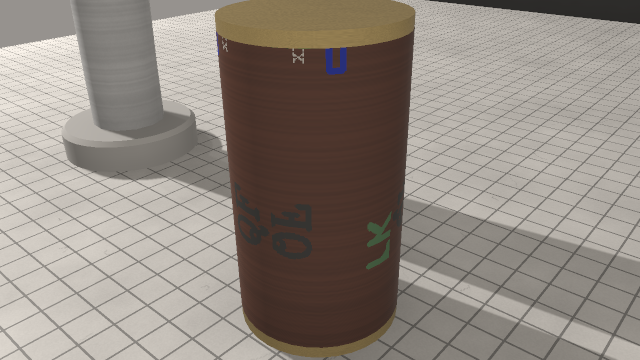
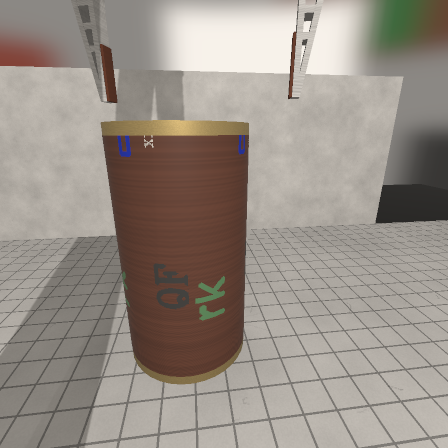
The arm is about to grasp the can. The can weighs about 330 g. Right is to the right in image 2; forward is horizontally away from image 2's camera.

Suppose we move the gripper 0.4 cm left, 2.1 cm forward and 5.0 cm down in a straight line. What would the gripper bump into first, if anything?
Nothing
